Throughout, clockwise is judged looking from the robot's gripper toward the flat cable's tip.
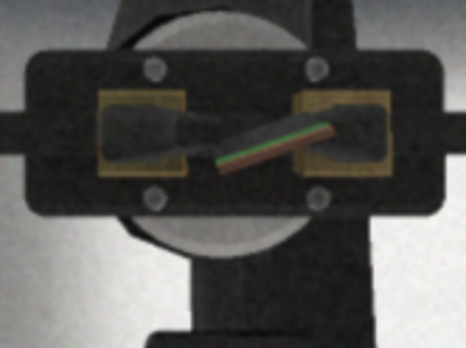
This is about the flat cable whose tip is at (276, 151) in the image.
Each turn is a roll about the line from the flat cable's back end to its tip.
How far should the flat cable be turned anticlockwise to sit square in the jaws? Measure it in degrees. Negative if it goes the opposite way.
19

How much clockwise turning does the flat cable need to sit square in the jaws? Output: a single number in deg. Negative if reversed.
-19
